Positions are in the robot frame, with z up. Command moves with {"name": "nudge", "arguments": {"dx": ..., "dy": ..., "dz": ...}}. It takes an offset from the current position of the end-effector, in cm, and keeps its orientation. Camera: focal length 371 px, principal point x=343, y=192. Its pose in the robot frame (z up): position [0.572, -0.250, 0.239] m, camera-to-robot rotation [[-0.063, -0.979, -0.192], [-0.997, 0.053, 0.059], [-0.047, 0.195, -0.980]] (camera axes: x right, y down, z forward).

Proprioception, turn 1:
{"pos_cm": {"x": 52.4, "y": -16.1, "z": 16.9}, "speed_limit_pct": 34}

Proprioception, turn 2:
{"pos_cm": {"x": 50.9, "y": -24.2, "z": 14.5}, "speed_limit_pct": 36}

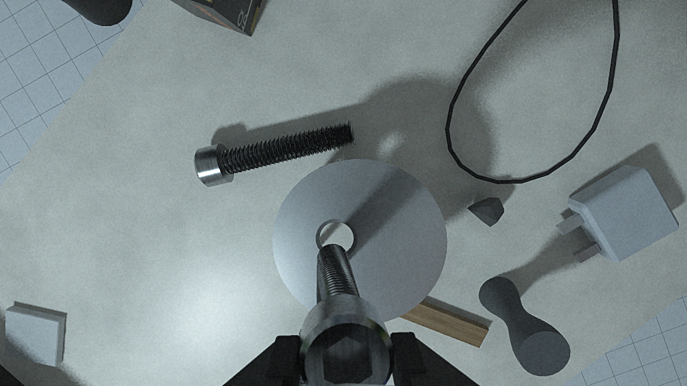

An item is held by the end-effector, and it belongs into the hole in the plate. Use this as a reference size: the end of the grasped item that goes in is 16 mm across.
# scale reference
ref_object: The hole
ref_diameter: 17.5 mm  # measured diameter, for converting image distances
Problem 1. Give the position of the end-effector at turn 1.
{"x": 52.4, "y": -16.1, "z": 16.9}
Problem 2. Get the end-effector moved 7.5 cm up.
{"name": "nudge", "arguments": {"dx": 0.0, "dy": 0.0, "dz": 7.5}}
